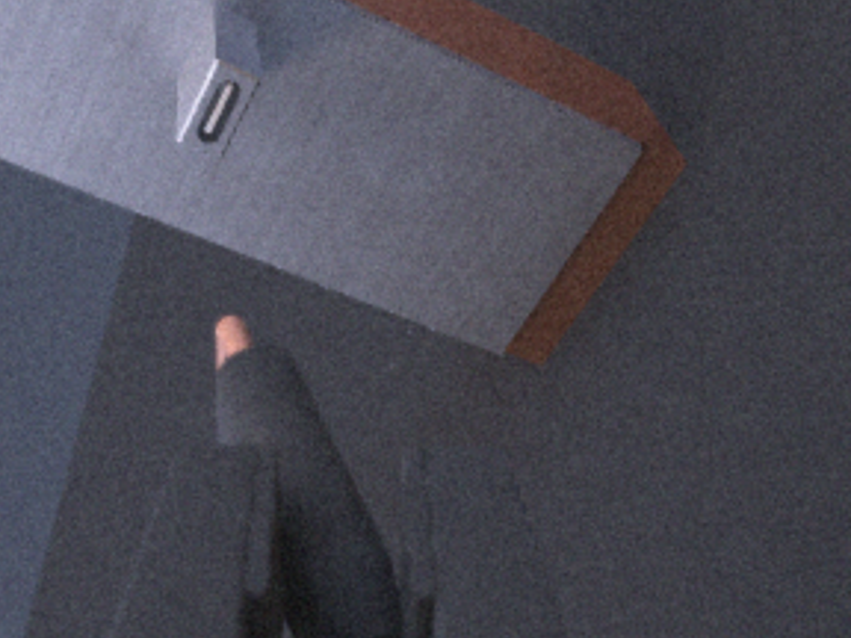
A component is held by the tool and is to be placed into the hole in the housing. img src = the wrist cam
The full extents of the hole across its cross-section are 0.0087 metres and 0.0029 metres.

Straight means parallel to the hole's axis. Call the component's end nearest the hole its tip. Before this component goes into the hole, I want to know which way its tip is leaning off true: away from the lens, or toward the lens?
Toward the lens
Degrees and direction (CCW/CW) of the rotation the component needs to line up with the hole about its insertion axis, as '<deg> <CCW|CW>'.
27 CW
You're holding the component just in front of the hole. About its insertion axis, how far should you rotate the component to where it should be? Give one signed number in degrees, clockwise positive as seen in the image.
+27°
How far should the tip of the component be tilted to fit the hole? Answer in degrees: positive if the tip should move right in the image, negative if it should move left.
+15°
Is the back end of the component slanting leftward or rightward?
It slants rightward.
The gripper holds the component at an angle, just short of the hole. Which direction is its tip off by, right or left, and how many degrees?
Left, 15 degrees
